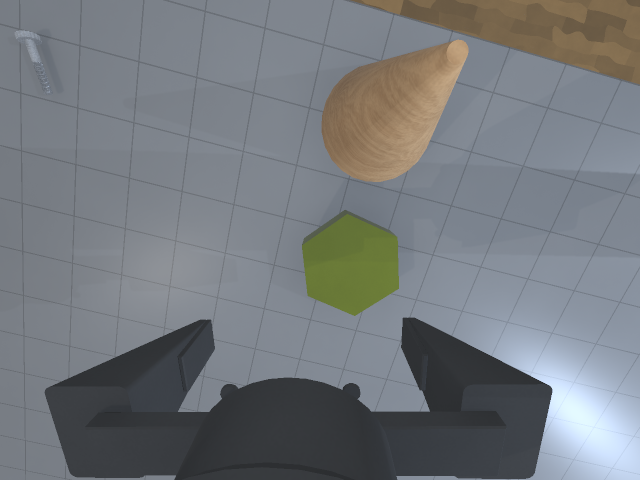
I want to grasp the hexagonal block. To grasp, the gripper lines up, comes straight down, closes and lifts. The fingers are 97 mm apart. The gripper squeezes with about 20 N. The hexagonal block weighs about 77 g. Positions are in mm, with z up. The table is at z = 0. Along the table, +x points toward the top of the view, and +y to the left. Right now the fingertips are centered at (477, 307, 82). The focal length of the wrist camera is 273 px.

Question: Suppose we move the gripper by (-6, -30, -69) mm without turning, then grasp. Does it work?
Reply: Yes

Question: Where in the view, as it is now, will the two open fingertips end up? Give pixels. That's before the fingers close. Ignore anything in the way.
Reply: (288, 289) and (416, 287)

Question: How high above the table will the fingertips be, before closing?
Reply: 13 mm

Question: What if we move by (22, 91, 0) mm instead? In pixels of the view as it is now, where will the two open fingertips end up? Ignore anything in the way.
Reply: (31, 293) and (221, 290)

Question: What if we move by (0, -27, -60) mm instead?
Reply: (283, 287) and (417, 285)

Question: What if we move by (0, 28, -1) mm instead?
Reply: (160, 332) and (346, 330)

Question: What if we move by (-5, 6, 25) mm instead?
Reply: (178, 377) and (404, 375)

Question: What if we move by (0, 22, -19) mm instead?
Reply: (188, 315) and (354, 313)

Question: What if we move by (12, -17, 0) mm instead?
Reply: (245, 313) and (438, 311)

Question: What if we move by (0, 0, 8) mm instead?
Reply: (207, 343) and (405, 341)

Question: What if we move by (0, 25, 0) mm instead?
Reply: (166, 333) and (352, 331)
